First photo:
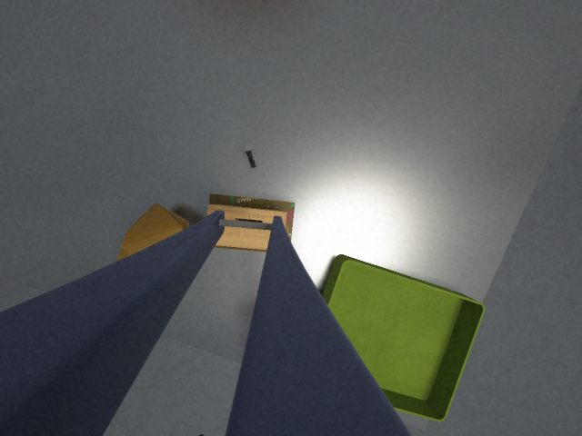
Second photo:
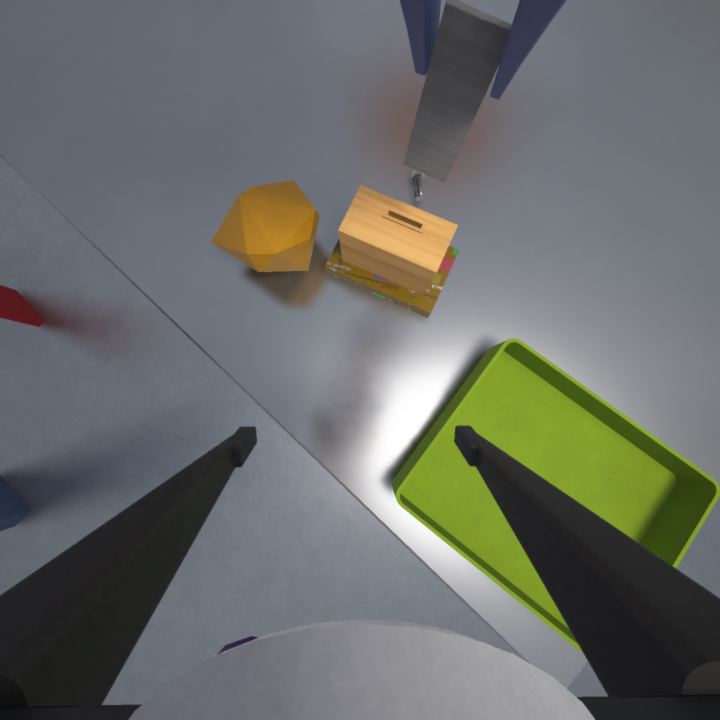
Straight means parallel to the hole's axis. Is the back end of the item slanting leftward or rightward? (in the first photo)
It slants rightward.
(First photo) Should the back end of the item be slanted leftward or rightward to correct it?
It should be slanted leftward.
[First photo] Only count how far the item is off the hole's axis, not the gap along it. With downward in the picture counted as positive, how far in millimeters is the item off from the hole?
-1.1 mm
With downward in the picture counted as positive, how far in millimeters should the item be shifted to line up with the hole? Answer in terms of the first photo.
+1.1 mm
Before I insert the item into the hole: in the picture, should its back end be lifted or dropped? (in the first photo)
Dropped
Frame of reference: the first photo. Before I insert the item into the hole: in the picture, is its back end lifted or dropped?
Lifted
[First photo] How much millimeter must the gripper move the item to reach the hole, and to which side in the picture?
4.7 mm to the left
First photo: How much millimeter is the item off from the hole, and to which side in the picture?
4.7 mm to the right
